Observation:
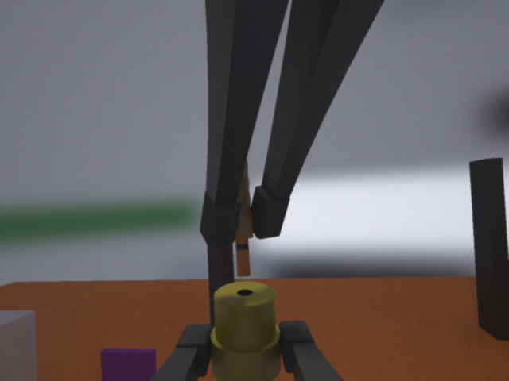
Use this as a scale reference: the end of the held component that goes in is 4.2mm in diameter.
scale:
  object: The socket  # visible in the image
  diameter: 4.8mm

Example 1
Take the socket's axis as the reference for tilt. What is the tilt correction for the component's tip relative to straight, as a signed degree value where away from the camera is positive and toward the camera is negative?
+25°
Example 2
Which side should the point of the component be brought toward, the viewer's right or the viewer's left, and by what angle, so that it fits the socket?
The viewer's left, 2°
